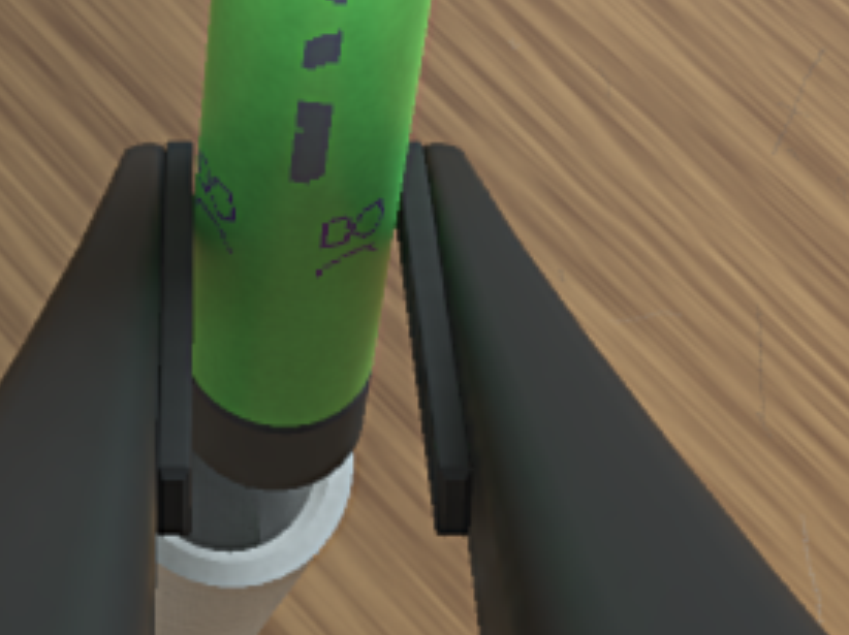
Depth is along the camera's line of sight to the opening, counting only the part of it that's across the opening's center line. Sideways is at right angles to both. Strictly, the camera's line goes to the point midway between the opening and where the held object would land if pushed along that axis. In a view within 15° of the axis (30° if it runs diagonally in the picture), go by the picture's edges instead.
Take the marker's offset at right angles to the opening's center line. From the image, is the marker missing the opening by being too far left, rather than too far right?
No
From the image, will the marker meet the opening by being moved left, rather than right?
Yes
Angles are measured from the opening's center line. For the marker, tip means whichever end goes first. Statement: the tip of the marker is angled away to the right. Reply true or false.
true
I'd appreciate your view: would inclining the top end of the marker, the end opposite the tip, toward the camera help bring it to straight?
Yes
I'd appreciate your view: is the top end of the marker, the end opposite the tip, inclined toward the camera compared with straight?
No
